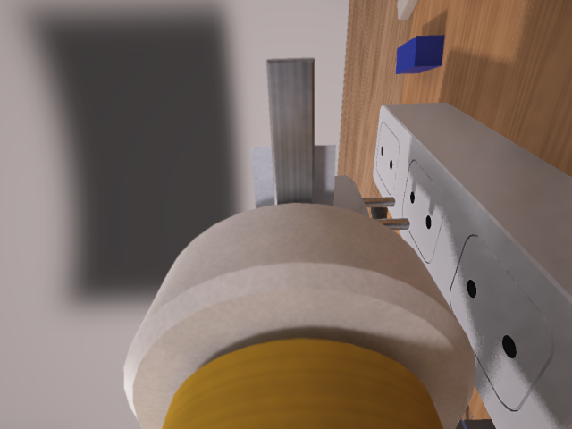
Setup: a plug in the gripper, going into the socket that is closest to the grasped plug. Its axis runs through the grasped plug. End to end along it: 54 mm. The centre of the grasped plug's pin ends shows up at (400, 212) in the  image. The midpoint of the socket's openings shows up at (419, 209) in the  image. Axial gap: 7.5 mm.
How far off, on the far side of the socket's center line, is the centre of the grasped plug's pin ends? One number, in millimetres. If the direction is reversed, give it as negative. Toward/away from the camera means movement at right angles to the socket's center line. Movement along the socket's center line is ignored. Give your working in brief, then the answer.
Tip at (400, 212), socket at (419, 209)
Gap along the axis ≈ 7.5 mm
Pushed straight in, it lands at (419, 211)
Its miss has a component of 0.5 px farther from the camera
Scale that way ≈ 0.95 px/mm
Offset = 0.5 / 0.95 = 0.5 mm
Final answer: 0.5
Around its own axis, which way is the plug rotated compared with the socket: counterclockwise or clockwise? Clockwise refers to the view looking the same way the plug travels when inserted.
Counterclockwise
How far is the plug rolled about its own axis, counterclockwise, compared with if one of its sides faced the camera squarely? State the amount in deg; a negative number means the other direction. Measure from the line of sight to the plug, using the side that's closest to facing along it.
-28
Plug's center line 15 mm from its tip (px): (363, 213)
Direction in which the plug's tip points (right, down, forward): [1.00, -0.03, -0.01]
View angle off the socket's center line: 69°
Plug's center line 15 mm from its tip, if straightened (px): (363, 213)
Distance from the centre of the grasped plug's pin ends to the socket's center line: 1.1 mm
